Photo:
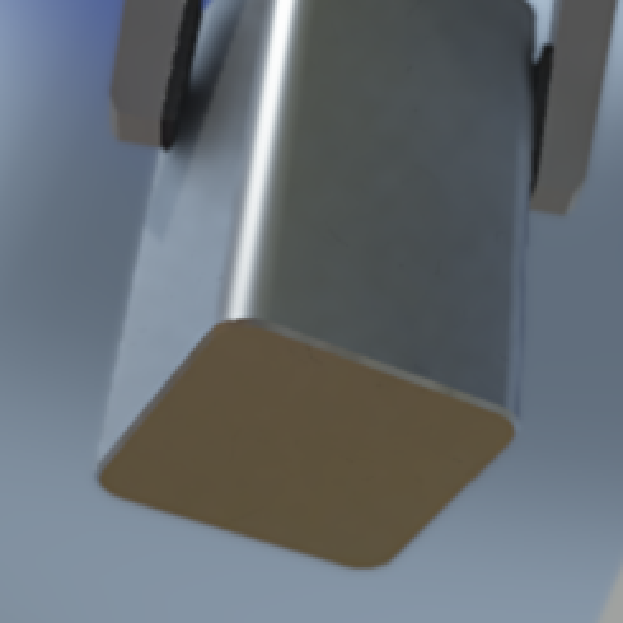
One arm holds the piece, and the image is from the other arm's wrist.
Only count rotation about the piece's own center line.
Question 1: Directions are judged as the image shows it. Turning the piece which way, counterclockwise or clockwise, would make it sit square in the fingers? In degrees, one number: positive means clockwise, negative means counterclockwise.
-21
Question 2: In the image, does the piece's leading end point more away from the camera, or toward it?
toward
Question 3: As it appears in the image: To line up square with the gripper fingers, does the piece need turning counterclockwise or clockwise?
counterclockwise
